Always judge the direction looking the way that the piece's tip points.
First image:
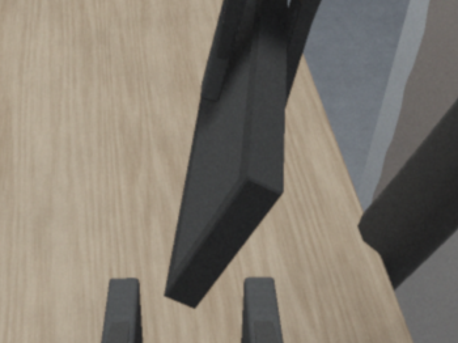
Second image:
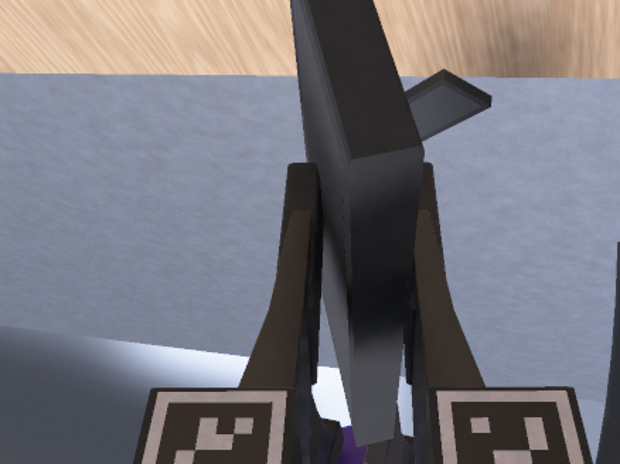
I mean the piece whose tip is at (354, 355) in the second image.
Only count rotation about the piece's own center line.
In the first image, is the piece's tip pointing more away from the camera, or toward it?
Toward

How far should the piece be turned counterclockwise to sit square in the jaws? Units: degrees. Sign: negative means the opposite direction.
-13

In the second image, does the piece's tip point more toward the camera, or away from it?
Away
